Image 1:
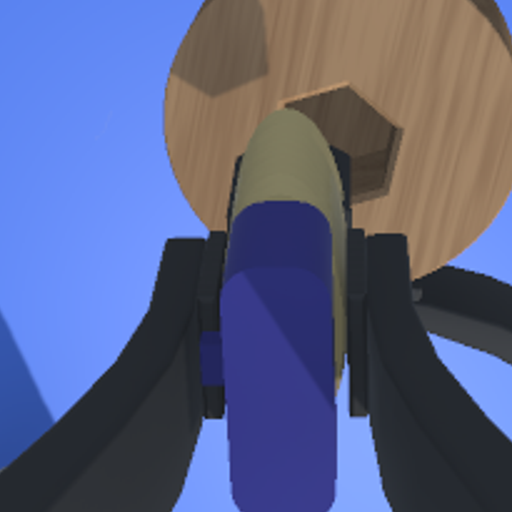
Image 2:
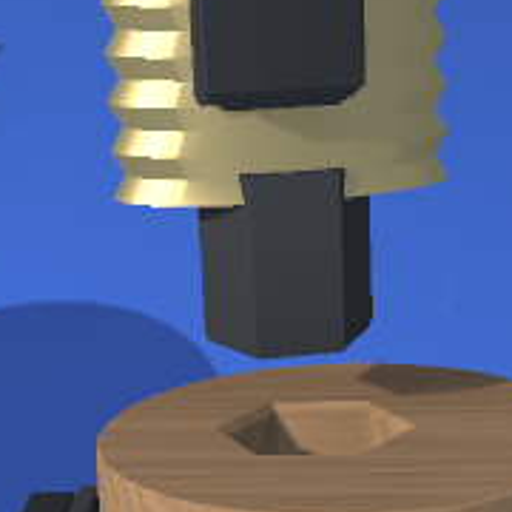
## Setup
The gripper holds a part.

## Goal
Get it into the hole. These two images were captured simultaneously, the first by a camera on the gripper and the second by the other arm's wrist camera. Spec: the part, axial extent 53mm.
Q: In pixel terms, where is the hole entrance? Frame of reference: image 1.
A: [333, 148]

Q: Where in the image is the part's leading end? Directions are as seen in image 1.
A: [294, 183]

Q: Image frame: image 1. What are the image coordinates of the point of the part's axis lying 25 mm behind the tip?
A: [288, 270]

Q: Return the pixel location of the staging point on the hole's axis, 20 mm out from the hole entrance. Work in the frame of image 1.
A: [323, 206]

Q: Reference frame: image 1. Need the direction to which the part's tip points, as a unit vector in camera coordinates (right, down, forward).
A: [0.03, -0.35, 0.94]

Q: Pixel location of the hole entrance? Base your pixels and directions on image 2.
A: [314, 426]

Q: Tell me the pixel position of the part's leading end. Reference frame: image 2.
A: [289, 334]

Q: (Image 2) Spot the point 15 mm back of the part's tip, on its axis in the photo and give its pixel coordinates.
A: [284, 195]

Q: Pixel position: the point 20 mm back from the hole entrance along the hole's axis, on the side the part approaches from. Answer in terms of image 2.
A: [309, 237]

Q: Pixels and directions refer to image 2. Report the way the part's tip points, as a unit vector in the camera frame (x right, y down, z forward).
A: [0.03, 0.96, 0.28]

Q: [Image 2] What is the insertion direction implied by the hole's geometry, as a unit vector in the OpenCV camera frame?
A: [0.02, 0.98, 0.22]

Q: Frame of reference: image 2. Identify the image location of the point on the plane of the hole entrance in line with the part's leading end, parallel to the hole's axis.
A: [292, 414]

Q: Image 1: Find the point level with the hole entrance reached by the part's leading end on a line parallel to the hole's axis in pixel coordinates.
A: [300, 158]

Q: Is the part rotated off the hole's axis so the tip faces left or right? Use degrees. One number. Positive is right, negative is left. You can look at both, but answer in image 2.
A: 1

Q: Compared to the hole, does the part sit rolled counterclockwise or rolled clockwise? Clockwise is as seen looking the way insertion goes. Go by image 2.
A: counterclockwise

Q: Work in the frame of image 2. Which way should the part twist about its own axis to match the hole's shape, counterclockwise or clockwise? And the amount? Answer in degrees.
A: 13° clockwise

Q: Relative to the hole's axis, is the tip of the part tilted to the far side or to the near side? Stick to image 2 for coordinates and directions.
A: far side

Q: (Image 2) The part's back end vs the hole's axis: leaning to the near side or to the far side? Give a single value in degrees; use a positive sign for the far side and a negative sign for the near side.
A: -4

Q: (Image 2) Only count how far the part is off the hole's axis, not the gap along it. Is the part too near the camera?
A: No

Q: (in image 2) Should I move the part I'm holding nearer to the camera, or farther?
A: I should move it nearer.

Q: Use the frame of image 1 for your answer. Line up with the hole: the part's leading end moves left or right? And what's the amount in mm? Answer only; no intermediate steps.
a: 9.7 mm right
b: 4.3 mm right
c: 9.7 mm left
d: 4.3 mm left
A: b

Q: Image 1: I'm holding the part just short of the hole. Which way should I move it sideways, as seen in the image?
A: Right.
